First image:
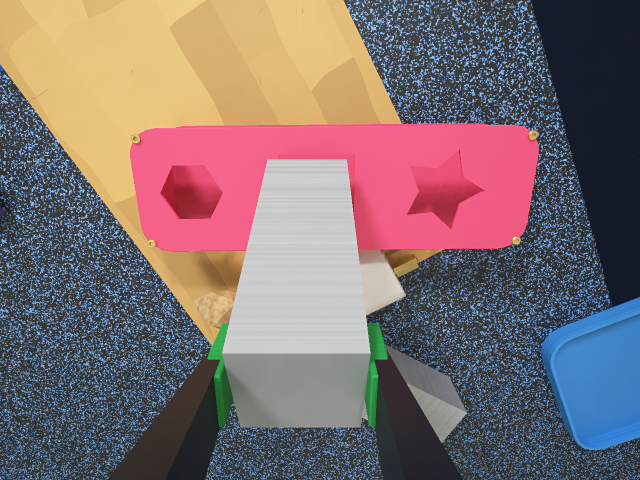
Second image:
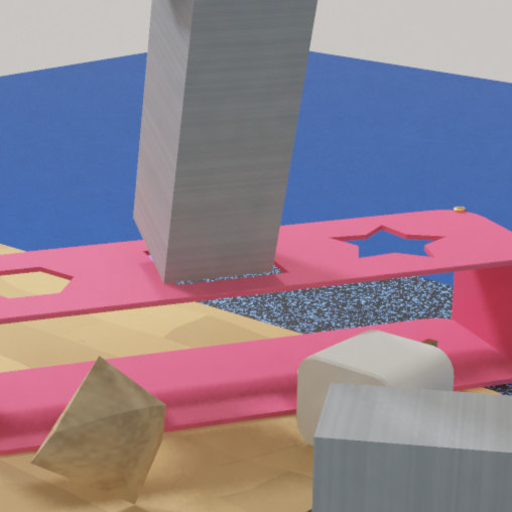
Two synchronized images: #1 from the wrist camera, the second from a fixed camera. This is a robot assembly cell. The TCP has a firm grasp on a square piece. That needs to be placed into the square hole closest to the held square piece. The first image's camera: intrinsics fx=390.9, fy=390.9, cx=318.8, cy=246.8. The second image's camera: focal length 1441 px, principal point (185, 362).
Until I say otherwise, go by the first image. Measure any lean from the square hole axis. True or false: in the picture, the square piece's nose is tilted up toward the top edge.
True
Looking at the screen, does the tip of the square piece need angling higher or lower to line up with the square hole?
Lower
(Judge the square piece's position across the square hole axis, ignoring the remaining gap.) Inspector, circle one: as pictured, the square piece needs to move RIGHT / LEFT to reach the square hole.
Right
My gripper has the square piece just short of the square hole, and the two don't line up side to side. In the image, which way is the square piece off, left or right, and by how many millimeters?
Left, 4.9 mm
